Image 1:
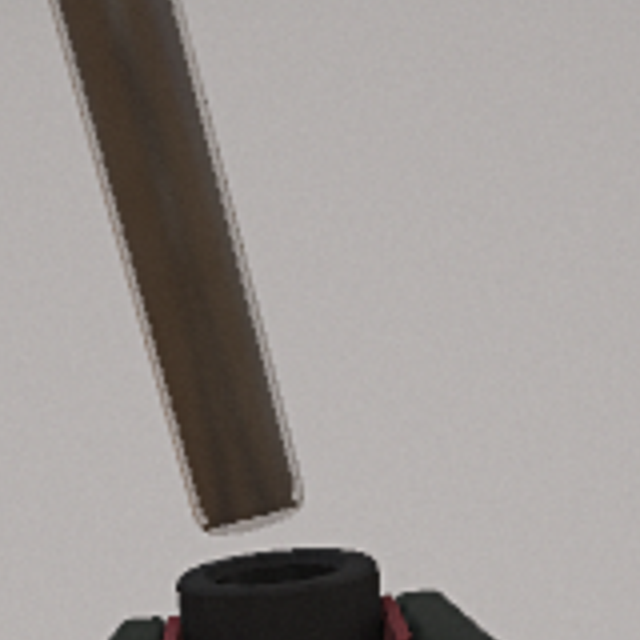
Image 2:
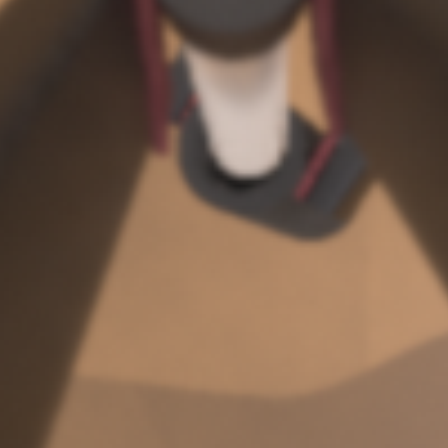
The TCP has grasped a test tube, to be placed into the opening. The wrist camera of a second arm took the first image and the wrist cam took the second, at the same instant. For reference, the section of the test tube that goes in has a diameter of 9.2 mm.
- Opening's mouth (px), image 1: [276, 568]
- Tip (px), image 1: [252, 516]
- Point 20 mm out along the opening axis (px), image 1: [252, 319]
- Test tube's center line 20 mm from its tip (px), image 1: [186, 268]
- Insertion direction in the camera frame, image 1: [0.09, 0.95, 0.30]
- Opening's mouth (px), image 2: [239, 147]
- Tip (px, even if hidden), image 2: [248, 139]
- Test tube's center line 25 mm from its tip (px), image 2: [245, 111]
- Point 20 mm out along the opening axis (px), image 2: [206, 128]
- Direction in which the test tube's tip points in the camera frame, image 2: [0.01, 0.19, 0.98]
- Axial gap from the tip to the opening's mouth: 5 mm
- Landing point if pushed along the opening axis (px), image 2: [255, 143]
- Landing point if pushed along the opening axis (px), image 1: [258, 573]
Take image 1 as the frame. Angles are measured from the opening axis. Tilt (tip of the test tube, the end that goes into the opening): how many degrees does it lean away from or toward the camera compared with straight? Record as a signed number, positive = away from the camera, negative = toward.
5°
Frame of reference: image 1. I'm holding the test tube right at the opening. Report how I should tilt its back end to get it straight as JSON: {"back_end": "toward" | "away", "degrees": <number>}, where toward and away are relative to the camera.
{"back_end": "away", "degrees": 5}
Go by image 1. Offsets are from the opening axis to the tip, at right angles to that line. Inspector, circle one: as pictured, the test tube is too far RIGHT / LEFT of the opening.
Left
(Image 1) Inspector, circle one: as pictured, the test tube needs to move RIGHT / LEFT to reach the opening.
Right
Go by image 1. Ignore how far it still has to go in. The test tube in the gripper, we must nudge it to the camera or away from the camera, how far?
Away from the camera, 1 mm.
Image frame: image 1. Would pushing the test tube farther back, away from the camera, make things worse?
No
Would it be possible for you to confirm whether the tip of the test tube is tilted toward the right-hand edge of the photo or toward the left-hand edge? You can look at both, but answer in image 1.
It is tilted toward the right-hand edge.
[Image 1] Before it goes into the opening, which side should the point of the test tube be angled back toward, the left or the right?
It should be angled back toward the left.
